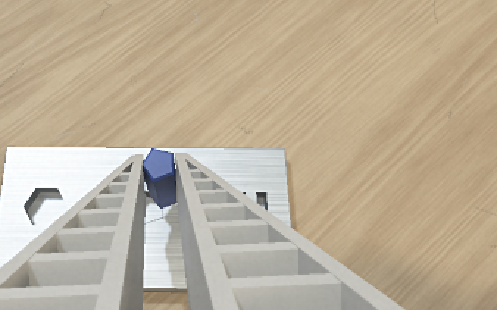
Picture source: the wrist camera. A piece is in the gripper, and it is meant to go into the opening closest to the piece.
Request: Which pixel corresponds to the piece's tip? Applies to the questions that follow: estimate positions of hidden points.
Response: [165, 194]
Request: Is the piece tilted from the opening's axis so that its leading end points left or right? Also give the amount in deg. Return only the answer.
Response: 3° right
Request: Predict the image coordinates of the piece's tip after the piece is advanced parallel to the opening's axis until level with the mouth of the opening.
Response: [165, 203]
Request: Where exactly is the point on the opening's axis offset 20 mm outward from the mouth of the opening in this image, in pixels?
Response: [145, 190]
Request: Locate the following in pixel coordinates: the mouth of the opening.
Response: [148, 207]
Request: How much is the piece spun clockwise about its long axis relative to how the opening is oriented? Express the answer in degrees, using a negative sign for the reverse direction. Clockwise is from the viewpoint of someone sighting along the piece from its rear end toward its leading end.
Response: -3
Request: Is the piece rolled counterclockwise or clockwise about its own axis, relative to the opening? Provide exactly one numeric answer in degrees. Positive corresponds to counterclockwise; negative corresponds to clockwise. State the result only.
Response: 3
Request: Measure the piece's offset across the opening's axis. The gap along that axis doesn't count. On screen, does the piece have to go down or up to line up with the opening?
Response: Down
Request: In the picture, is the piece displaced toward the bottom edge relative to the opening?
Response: No
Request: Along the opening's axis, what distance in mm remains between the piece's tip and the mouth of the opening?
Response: Hard to tell when looking along the axis: roughly 0 to 16 mm. A look from the side would settle it.
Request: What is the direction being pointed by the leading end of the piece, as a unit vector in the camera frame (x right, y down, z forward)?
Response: [0.06, 0.40, 0.91]
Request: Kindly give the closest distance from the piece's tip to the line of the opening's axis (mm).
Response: 5.8
